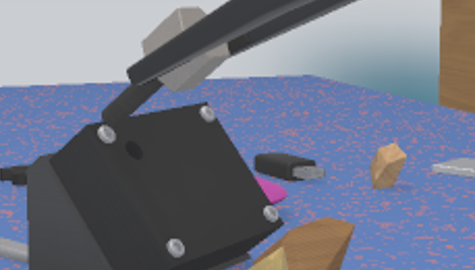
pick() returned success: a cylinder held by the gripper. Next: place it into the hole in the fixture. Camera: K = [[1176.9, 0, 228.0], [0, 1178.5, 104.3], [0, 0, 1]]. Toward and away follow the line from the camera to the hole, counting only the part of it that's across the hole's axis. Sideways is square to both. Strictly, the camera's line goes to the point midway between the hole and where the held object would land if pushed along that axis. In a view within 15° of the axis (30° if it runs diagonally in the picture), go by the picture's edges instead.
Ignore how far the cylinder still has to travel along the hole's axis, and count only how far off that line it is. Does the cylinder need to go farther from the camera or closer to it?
Farther from the camera, by 4 mm.
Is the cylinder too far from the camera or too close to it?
Too close to the camera, by 4 mm.
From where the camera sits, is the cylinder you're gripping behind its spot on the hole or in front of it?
In front
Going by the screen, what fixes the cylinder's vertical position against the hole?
Bring it lower
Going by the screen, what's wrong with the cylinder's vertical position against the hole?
It's high
